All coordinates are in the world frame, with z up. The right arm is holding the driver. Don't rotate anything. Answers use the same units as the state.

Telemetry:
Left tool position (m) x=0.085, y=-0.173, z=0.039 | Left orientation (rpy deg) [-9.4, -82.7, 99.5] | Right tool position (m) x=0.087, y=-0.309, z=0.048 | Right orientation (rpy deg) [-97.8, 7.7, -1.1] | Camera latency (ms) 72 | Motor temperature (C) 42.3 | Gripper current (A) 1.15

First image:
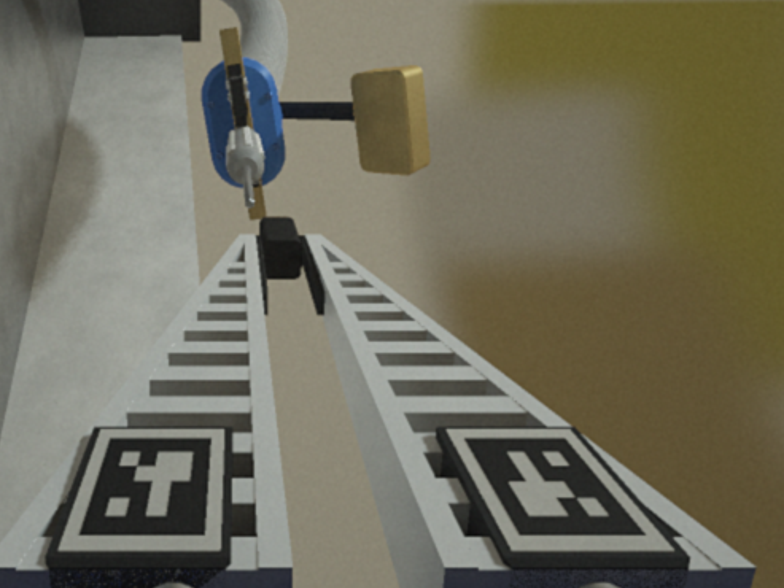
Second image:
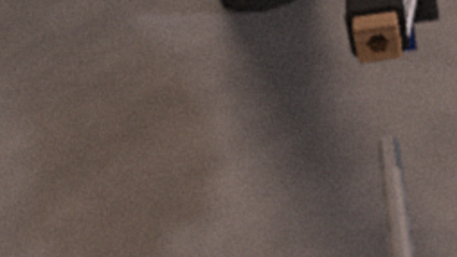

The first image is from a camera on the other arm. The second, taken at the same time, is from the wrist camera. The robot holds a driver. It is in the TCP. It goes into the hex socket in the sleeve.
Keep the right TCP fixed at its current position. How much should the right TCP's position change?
x=0.000, y=0.000, z=0.000

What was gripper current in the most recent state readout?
1.15 A
